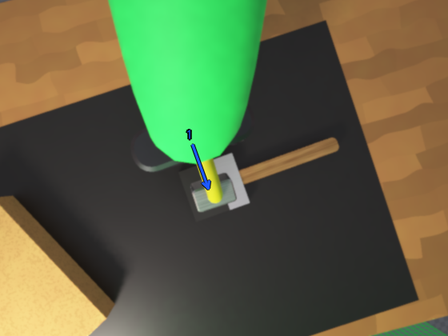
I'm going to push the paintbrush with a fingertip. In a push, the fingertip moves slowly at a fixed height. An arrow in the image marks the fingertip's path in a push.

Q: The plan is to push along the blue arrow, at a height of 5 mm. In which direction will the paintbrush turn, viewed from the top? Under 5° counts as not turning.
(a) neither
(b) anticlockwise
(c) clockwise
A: b
